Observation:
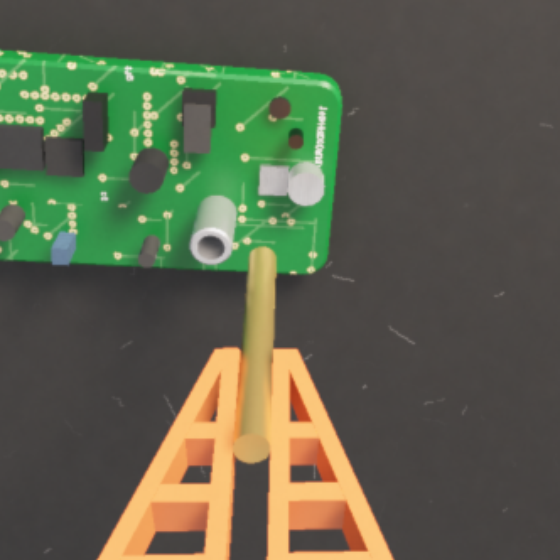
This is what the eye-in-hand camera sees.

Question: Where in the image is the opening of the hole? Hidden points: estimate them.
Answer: (210, 247)

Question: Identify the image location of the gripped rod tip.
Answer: (262, 258)

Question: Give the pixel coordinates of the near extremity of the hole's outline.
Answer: (212, 235)

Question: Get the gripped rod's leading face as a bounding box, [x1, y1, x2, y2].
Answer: [248, 247, 275, 270]

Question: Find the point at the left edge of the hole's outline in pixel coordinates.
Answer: (196, 246)

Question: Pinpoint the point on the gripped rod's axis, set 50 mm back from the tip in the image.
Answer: (252, 430)

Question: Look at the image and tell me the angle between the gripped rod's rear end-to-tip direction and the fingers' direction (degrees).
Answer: 13 degrees

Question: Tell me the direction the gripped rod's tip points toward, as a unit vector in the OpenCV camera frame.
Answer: [-0.07, -0.43, 0.90]

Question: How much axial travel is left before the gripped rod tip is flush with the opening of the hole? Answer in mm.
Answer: 2.2 mm

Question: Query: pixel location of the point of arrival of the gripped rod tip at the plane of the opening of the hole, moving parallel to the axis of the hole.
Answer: (262, 253)
